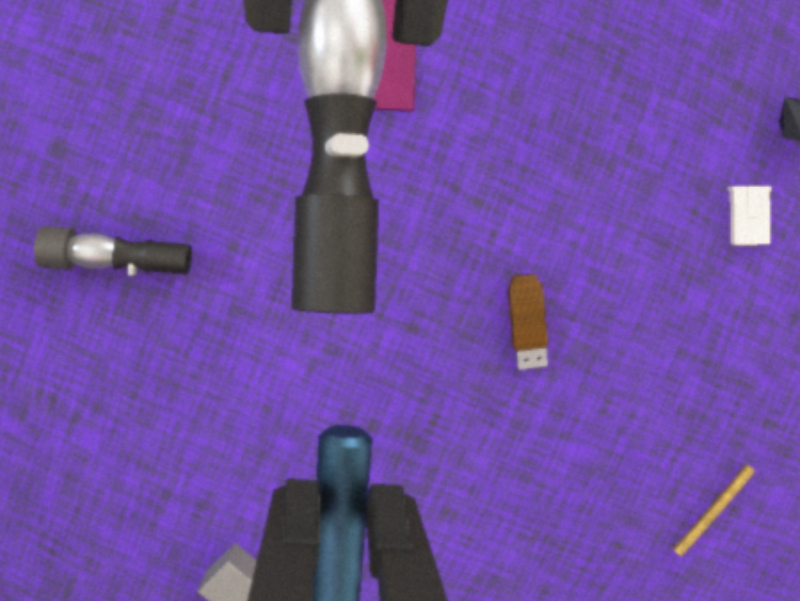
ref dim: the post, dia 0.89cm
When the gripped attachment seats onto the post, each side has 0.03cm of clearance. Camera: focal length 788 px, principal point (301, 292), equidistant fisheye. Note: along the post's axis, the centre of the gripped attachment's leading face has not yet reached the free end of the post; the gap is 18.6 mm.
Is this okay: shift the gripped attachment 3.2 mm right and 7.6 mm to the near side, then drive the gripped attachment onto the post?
No. Swing the gripped attachment's rear end 6.8° to the near side, pivoting on its leading end. Then make that move, and slide it straight on.
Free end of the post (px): (345, 431)
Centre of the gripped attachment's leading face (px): (333, 310)
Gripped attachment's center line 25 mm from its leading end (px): (338, 161)
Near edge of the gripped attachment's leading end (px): (332, 313)
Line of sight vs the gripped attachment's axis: 86.1°
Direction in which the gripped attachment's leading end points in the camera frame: [-0.03, 1.00, 0.05]
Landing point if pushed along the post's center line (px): (327, 416)
